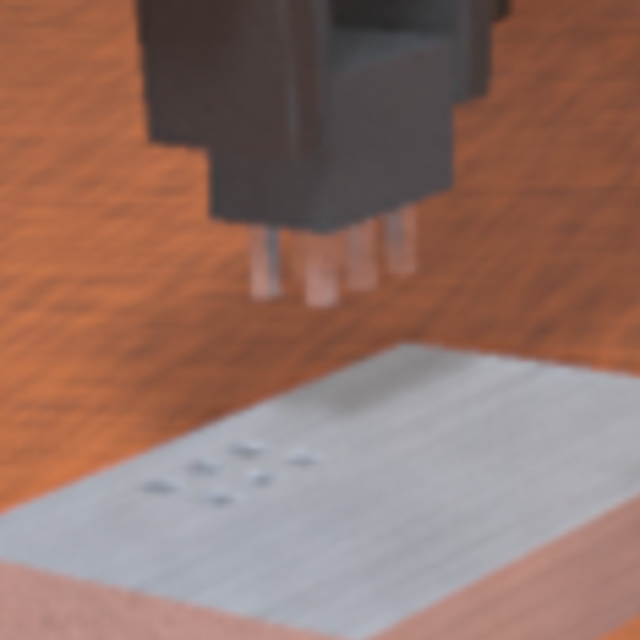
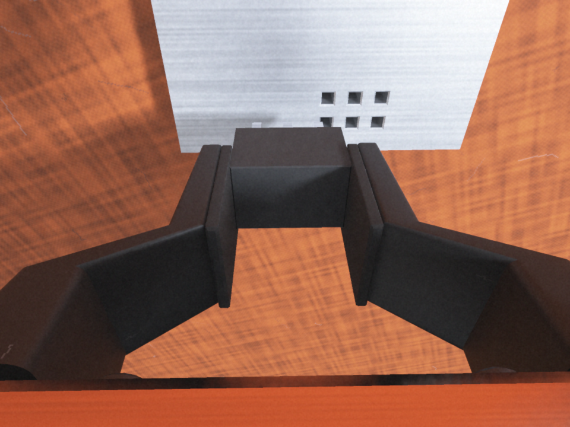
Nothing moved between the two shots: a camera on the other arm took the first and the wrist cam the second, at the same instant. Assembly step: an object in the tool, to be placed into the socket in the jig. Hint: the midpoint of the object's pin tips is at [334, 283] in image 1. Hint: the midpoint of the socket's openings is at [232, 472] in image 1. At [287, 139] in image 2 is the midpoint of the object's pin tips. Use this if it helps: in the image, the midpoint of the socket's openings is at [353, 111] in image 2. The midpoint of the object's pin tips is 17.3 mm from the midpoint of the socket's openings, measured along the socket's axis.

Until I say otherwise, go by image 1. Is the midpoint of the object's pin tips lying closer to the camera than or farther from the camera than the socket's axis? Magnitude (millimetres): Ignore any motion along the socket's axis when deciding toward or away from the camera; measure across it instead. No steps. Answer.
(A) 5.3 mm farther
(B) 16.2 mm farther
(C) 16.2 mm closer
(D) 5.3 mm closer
B
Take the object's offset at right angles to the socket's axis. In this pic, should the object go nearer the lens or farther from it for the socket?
Nearer
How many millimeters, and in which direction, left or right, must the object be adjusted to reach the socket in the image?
12.5 mm, left
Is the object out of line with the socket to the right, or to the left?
right
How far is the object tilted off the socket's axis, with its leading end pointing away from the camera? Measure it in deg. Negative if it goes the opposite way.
0.2
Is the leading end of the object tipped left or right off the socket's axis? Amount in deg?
0.2 degrees left
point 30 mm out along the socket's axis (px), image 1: [221, 212]
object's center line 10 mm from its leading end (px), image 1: [332, 198]
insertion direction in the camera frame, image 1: [0.07, 0.89, 0.45]
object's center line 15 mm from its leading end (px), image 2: [288, 170]
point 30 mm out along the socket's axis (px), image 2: [371, 164]
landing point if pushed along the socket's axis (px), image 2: [285, 111]
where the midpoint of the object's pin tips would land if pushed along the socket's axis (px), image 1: [337, 426]
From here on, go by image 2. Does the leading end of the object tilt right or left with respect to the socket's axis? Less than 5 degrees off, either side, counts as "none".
none
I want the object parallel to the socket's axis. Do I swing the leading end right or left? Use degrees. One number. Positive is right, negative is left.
0.1
